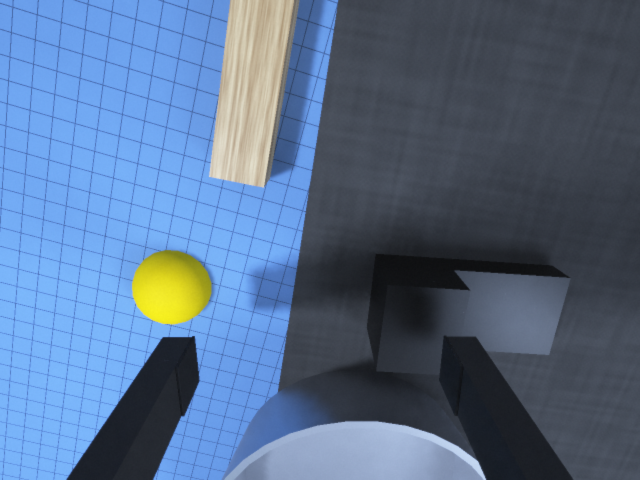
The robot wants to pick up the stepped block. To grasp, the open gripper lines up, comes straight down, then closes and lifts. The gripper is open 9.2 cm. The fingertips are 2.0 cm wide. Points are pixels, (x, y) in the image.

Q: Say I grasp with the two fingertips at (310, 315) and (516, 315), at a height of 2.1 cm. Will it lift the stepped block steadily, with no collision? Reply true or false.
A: true
